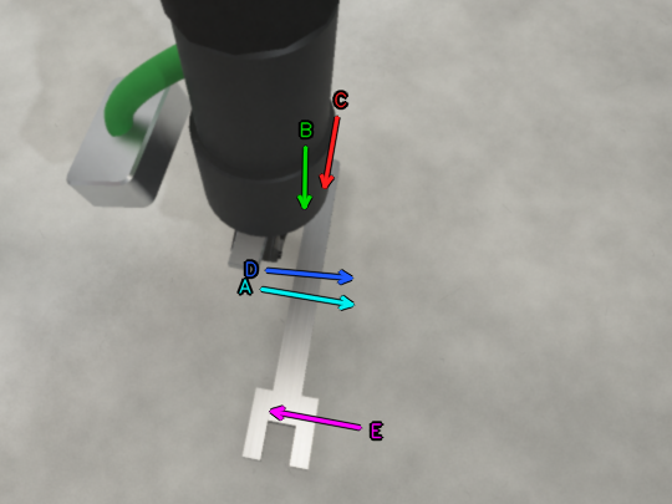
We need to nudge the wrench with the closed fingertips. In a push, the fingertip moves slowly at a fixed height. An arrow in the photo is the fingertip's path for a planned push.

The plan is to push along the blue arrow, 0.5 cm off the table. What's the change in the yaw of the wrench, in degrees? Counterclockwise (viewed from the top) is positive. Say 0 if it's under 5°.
-26
